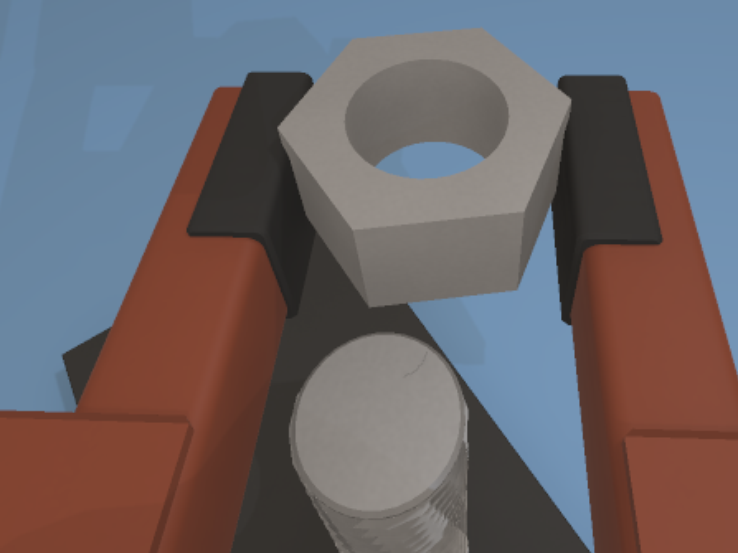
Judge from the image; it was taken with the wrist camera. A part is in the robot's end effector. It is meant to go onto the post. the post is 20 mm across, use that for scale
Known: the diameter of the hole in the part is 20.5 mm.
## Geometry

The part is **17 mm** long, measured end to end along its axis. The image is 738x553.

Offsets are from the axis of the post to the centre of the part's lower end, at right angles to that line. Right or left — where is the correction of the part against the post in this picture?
Left
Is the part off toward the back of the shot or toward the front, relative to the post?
Toward the back
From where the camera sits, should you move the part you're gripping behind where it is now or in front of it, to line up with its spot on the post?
In front
